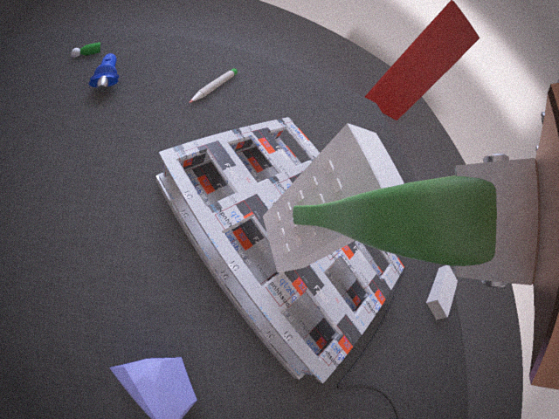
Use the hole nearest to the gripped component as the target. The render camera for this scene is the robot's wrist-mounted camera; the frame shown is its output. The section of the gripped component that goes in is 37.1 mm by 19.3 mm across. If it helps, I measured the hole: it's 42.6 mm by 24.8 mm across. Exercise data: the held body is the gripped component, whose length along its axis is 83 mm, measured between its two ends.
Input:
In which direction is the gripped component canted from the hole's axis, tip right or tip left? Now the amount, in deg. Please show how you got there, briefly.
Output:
Tip at (282, 242)
50 mm back along its center line: (332, 203)
If it were straight, that would be at (329, 205)
The difference has a component of 3.0 px right
At about 1.77 px/mm, that's 3.0 / 1.77 = 1.7 mm
Its tail end leans asin(1.7 / 50) = 2° that way, so its tip points left
Answer: 2 deg left
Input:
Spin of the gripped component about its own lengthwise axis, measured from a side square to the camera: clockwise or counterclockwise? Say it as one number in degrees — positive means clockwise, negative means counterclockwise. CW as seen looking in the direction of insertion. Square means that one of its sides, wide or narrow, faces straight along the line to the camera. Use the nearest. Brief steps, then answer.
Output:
Across its tip, its midline runs from (275, 216) to (290, 269)
Square to the camera, that would run from (265, 219) to (300, 264)
So it's rolled about 26° clockwise
Answer: 26
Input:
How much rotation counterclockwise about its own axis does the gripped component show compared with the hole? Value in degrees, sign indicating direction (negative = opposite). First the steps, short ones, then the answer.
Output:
Across its tip, its midline runs from (275, 216) to (290, 269)
Matched to the hole, that would run from (266, 219) to (299, 265)
So it's rolled about 25° clockwise
Answer: -25
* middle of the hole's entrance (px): (257, 249)
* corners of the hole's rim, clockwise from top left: (224, 232), (252, 216), (288, 265), (262, 286)
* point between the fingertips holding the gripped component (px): (312, 214)
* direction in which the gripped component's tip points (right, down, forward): [-0.45, 0.47, 0.76]
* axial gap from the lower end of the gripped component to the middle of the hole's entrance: 16.0 mm
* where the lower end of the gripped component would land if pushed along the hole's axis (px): (272, 250)
